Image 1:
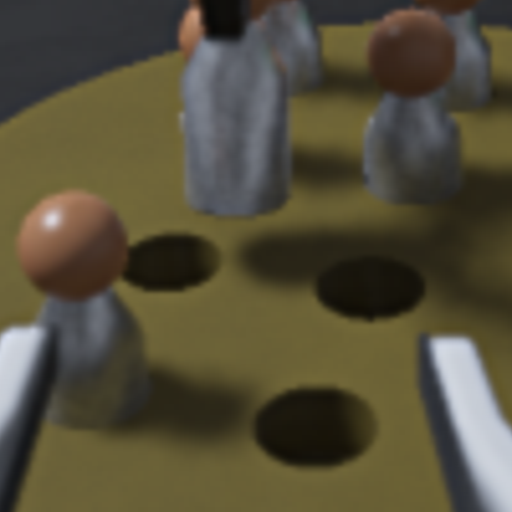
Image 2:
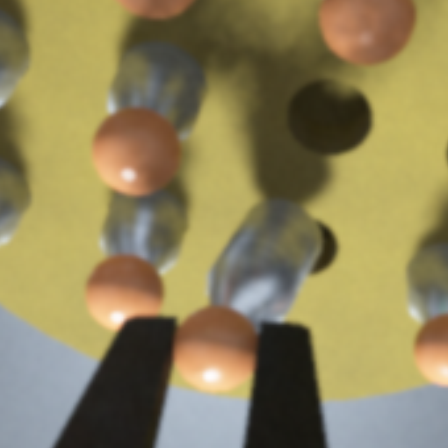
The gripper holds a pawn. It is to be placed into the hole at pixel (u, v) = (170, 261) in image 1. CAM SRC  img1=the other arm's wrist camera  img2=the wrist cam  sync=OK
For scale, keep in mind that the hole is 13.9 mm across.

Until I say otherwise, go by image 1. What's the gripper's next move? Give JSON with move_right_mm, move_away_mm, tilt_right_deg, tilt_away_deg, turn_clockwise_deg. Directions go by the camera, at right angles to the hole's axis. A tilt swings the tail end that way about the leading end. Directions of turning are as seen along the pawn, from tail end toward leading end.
{"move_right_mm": -9.5, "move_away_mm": -0.3, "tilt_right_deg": -3, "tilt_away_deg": -14, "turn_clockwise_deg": 0}
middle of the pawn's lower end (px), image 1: (238, 202)
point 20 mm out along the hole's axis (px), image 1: (157, 128)
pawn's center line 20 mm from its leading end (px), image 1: (235, 50)
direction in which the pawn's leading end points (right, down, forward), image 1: [0.02, 0.98, 0.19]
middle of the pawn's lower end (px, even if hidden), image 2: (284, 231)
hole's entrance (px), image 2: (299, 246)
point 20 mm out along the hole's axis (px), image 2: (291, 322)
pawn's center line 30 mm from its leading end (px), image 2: (214, 351)
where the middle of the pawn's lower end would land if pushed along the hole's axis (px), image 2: (287, 203)
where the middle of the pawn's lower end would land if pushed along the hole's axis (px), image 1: (242, 254)
